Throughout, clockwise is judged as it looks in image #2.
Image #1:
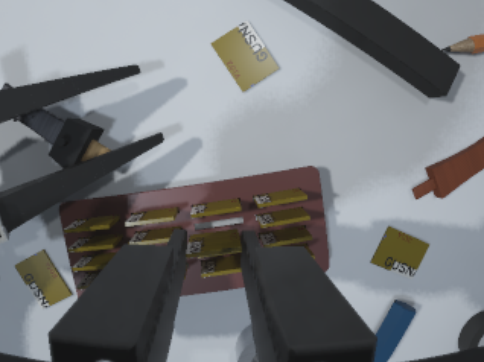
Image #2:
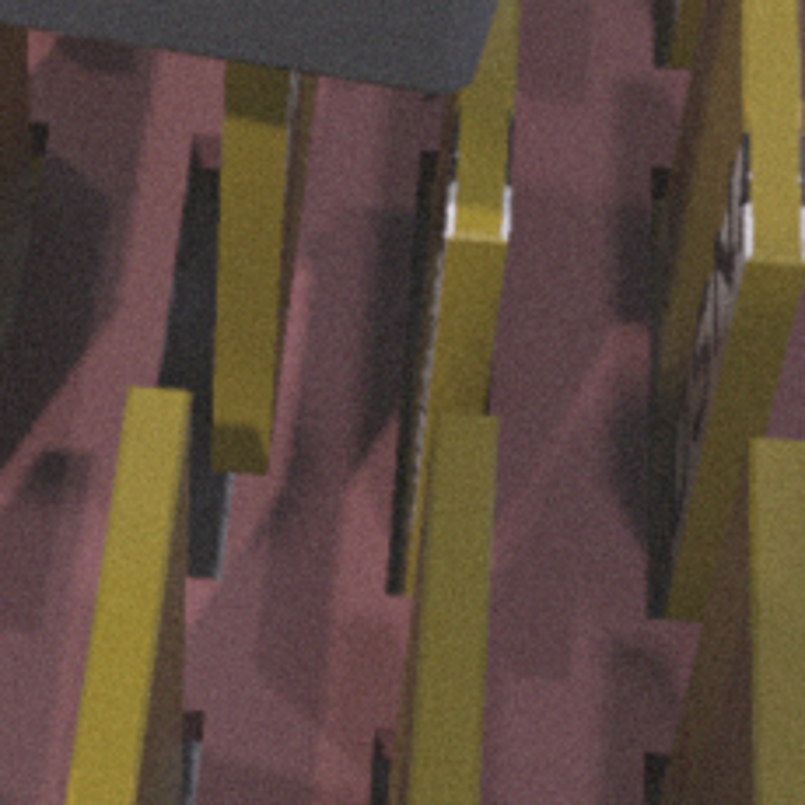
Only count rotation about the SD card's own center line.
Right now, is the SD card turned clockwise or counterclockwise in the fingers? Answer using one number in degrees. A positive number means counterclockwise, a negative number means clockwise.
9
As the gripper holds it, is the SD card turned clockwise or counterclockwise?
counterclockwise
